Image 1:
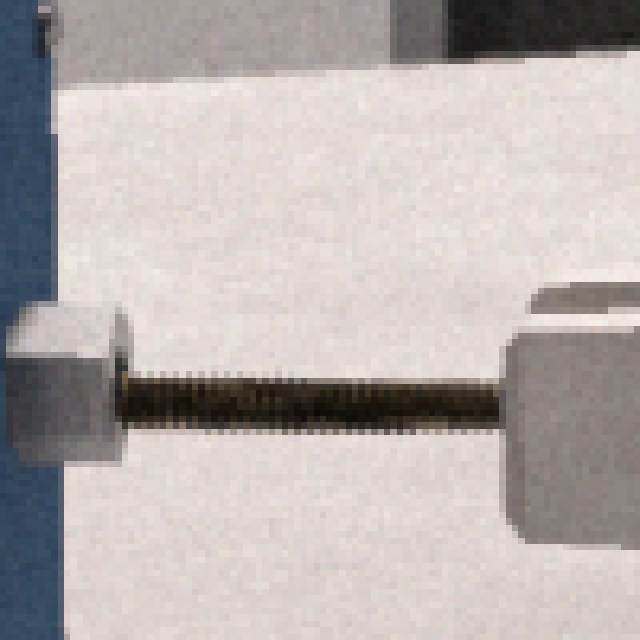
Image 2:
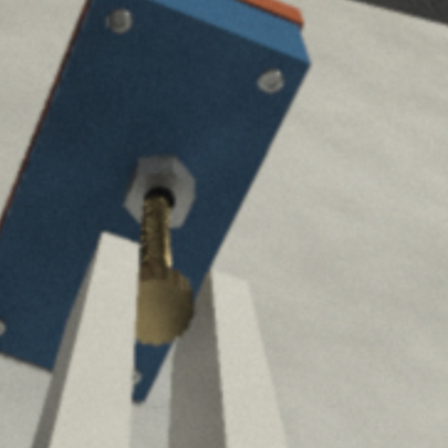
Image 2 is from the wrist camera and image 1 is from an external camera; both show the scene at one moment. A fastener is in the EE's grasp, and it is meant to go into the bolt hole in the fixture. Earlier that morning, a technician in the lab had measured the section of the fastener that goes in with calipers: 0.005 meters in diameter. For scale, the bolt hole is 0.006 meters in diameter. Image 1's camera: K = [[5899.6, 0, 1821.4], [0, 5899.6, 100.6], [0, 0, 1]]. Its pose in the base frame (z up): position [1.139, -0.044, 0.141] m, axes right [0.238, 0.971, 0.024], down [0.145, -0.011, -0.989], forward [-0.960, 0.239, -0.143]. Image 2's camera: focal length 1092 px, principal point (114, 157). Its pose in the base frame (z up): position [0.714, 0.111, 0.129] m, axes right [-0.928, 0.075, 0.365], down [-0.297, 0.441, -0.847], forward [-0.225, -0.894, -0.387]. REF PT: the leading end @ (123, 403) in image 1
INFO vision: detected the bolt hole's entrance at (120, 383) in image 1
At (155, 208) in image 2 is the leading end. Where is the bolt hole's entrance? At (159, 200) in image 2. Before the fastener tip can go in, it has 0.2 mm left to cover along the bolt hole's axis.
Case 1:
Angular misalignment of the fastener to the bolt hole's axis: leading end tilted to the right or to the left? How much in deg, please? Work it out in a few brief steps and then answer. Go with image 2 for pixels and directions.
Leading end at (155, 208)
30 mm back along its center line: (155, 295)
If it were straight, that would be at (150, 291)
The difference has a component of 4.5 px to the right
At about 6.35 px/mm, that's 4.5 / 6.35 = 0.7 mm
Its back end leans asin(0.7 / 30) = 1° that way, so its leading end points to the left
Final answer: 1° left
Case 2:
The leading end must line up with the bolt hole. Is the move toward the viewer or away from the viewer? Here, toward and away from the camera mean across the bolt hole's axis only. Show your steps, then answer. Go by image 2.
Image 2: leading end at (155, 208), bolt hole at (159, 200)
Image 1: leading end at (123, 403), bolt hole at (120, 383)
Let g be the gap along the axis, d the offset away from image 2's camera, and s the offset to the right in image 2
s ≈ -0.6 mm
In image 2 it looks 1.4 mm out along the axis: 0.43 g + 0.9 d = 1.4
In image 1 it looks 0.3 mm out along the axis: 0.98 g + 0.09 d + 0.15 s = 0.3
Solving: g = 0.3 mm, d = 1.4 mm
Final answer: Toward
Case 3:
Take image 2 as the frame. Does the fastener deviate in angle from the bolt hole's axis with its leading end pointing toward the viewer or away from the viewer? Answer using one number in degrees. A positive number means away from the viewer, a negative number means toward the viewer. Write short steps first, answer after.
If it were straight, the fastener would be seen about 26° from end-on
It's seen about 27° from end-on
Its back end leans 27 - 26 = 1° away from the viewer, so its leading end points toward the viewer
Final answer: -1
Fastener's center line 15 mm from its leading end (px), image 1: (316, 405)
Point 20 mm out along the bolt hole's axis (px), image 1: (377, 385)
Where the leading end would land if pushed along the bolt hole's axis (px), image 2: (155, 207)
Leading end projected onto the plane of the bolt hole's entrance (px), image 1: (120, 403)
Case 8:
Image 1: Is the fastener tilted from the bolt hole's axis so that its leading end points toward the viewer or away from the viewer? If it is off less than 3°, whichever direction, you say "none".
none
